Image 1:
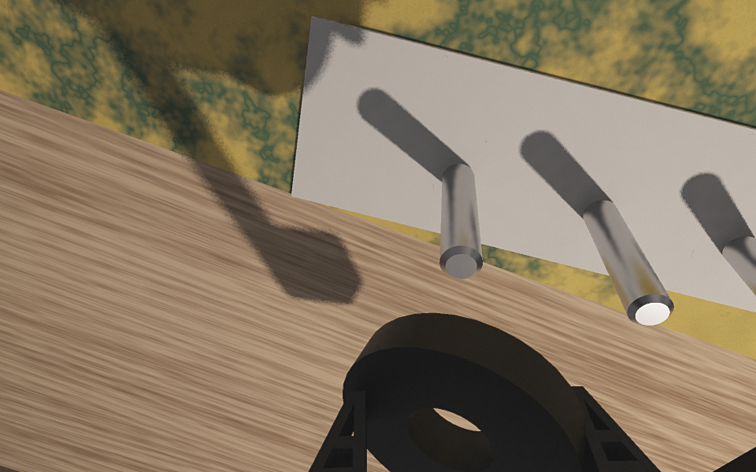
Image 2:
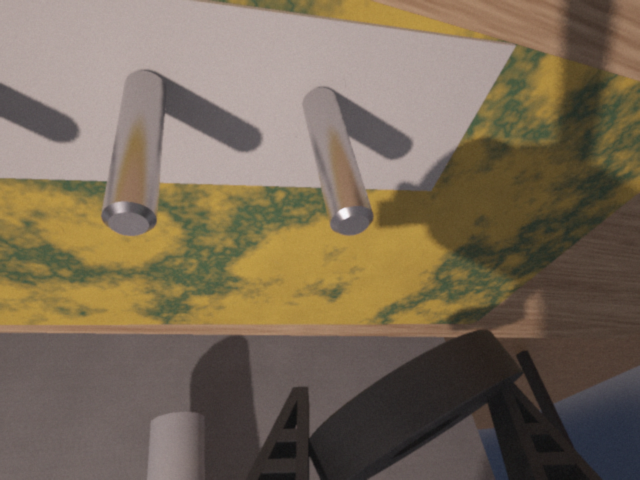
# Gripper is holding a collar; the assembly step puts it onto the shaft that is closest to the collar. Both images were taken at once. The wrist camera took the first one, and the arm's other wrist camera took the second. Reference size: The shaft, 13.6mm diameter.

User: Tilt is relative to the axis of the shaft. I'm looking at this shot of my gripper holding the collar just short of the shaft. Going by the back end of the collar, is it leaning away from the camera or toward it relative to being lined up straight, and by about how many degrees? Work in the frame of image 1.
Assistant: Toward the camera, 3°
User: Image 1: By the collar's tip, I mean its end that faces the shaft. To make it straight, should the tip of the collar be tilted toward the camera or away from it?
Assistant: The tip should be tilted 3° toward the camera.
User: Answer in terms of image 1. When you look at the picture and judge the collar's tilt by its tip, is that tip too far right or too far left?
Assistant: The tip is too far right.
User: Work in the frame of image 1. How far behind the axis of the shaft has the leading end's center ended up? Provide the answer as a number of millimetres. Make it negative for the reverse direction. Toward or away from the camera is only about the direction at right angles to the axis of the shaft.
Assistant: -0.8
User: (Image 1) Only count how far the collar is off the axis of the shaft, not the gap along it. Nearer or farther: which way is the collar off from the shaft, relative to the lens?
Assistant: Nearer
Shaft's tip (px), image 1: (461, 266)
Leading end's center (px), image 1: (463, 401)
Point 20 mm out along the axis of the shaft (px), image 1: (462, 310)
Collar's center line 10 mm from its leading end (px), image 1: (449, 438)
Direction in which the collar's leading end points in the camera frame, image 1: [0.43, -0.49, 0.75]
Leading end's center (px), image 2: (400, 392)
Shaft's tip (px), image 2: (353, 225)
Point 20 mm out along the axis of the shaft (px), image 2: (368, 281)
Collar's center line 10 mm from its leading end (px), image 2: (425, 433)
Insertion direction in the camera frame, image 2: [-0.17, -0.79, 0.59]
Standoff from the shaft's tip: 50.3 mm
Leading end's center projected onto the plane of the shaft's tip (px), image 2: (354, 226)
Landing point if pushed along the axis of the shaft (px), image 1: (459, 264)
